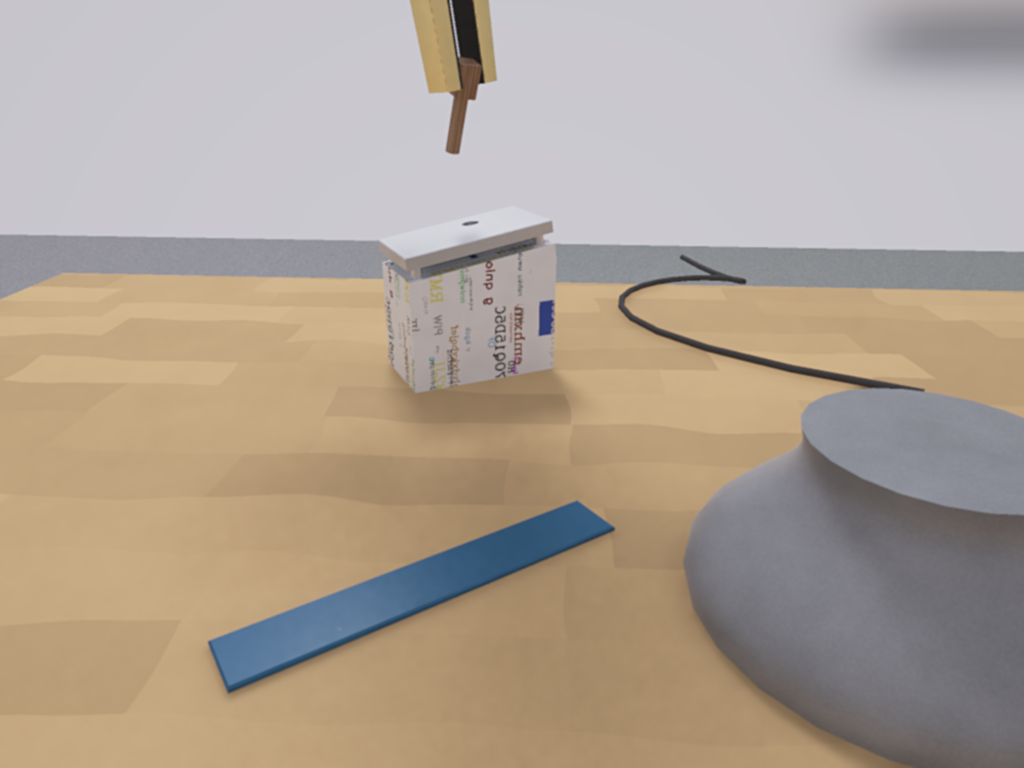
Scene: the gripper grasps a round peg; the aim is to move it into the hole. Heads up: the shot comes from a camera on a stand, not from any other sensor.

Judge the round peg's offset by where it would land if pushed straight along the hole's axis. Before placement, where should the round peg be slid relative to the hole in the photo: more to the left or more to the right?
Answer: It should be slid more to the right.
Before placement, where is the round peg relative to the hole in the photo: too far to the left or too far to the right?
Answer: It's too far to the left.
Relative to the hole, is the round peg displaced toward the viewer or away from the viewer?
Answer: Away from the viewer
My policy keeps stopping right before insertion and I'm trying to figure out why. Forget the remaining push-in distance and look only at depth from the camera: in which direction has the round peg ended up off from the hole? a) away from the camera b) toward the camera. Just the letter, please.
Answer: a
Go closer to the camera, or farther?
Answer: Closer.
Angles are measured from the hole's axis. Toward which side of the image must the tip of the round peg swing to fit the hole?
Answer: Right
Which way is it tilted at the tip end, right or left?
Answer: left
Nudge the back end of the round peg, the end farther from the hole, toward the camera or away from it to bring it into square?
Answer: Away from it
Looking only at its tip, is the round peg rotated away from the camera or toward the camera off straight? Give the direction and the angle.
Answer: Away from the camera, 11°
